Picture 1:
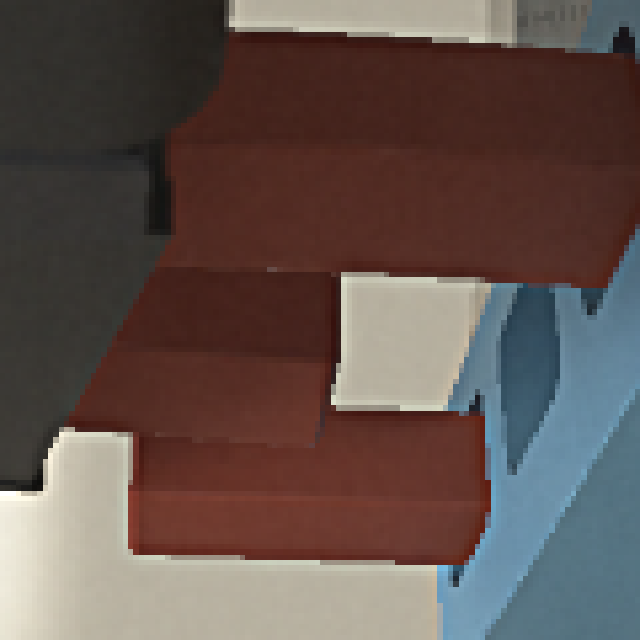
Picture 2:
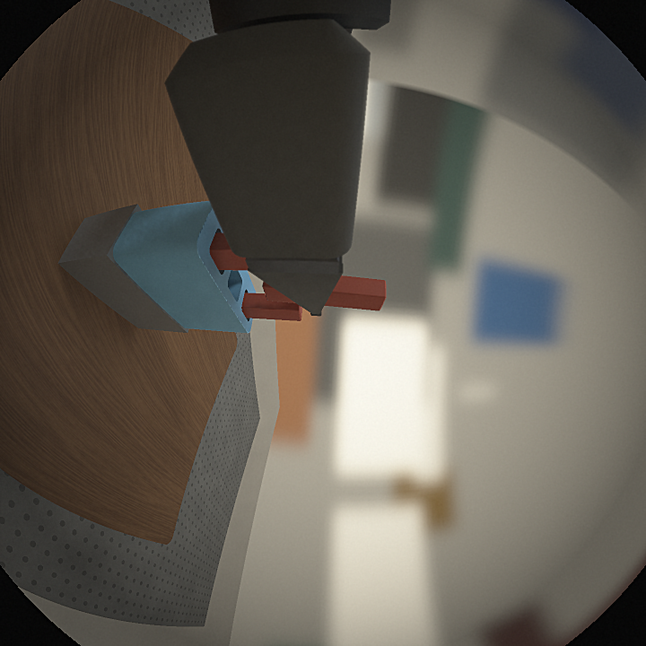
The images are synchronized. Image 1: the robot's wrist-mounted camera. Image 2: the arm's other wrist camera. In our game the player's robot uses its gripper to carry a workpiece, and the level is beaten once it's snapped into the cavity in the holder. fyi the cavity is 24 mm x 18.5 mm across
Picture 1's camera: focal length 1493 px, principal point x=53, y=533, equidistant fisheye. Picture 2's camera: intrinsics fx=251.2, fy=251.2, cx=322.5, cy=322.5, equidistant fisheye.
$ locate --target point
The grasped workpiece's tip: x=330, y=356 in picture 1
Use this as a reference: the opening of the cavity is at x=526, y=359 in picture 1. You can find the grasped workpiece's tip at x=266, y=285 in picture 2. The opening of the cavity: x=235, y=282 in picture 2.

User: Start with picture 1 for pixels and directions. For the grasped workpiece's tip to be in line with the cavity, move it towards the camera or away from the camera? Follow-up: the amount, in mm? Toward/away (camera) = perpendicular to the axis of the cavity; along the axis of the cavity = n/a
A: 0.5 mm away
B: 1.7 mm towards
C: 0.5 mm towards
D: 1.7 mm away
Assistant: B

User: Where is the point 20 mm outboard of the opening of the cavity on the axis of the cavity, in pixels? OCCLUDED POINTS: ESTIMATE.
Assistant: x=343, y=350

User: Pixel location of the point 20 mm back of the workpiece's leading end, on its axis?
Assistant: x=143, y=342

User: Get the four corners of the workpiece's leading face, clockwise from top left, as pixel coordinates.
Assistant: x=340, y=267, x=340, y=361, x=320, y=440, x=321, y=351

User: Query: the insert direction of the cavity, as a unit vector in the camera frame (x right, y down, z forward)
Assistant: [1.00, 0.04, -0.06]

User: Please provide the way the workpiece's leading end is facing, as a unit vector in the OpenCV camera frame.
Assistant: [0.99, 0.07, -0.08]

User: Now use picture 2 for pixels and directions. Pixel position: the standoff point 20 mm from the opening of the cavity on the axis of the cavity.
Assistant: x=264, y=283

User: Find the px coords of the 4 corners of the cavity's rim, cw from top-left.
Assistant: x=233, y=260, x=242, y=281, x=237, y=303, x=226, y=285

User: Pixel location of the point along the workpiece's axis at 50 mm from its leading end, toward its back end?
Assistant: x=343, y=292

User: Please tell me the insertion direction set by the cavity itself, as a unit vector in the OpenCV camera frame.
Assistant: [-1.00, -0.06, 0.01]

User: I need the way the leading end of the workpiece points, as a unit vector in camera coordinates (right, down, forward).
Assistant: [-1.00, -0.09, 0.03]

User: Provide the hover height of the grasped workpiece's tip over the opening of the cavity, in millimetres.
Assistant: 21.2 mm

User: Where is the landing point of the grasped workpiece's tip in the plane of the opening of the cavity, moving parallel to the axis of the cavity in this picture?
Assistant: x=236, y=284

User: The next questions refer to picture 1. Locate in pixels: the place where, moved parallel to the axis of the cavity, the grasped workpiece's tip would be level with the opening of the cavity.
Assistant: x=522, y=365
